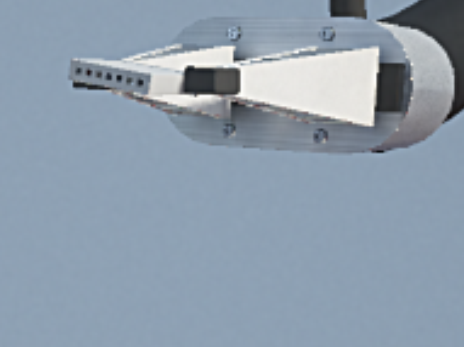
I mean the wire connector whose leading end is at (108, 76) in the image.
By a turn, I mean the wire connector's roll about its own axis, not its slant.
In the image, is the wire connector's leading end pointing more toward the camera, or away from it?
Toward
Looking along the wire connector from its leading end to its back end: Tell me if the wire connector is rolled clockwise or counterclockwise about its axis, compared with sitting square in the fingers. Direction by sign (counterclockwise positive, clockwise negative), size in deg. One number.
-8
